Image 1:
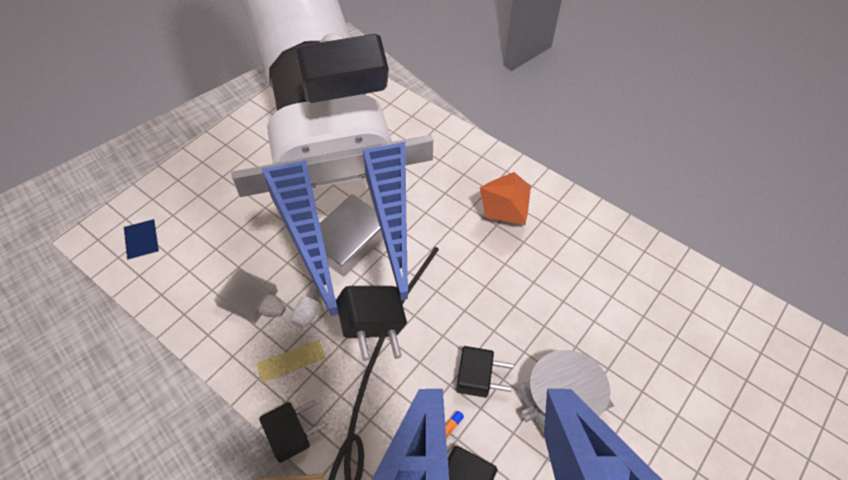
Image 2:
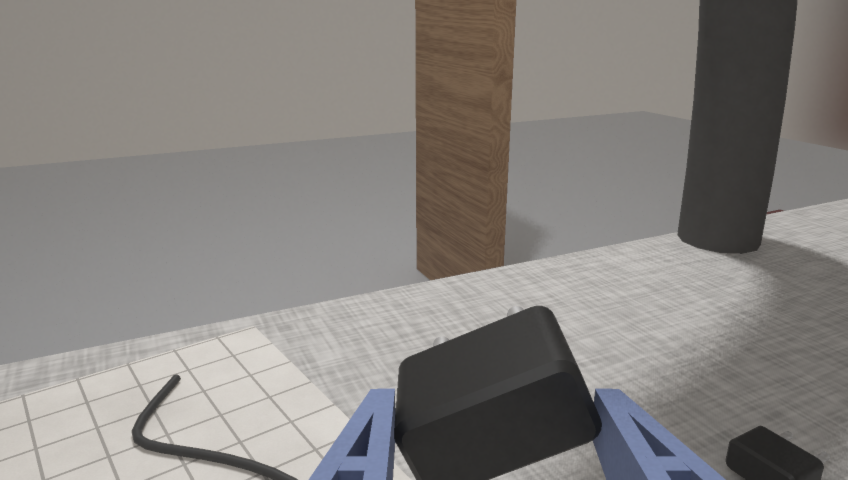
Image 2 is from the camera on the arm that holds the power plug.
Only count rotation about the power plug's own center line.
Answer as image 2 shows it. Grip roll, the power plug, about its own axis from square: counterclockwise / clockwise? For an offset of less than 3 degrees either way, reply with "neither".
Counterclockwise

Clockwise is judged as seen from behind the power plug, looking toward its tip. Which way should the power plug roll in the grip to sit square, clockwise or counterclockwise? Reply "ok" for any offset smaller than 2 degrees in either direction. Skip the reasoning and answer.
Clockwise

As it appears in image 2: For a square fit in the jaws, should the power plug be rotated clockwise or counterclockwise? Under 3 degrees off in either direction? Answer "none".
Clockwise

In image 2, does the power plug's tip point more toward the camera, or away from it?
Away
